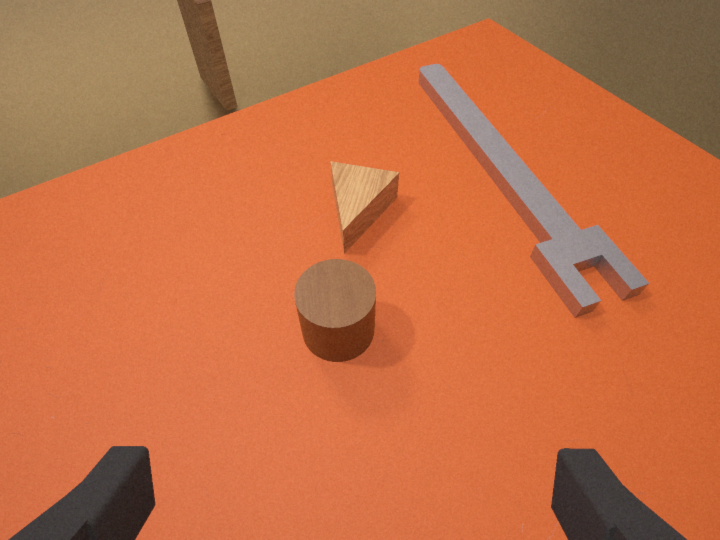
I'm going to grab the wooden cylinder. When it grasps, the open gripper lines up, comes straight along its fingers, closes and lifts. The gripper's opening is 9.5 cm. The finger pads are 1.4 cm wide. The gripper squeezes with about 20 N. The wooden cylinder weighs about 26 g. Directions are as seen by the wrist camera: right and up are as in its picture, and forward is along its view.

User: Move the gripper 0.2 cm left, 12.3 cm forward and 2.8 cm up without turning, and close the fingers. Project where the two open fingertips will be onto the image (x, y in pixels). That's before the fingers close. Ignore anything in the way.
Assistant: (257, 312) and (448, 312)

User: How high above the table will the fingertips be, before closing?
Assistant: 2.2 cm

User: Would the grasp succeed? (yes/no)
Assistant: yes

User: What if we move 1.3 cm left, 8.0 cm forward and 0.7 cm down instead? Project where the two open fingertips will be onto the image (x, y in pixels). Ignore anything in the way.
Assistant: (207, 408) and (441, 409)

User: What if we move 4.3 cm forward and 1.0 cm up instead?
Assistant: (210, 390) and (499, 391)
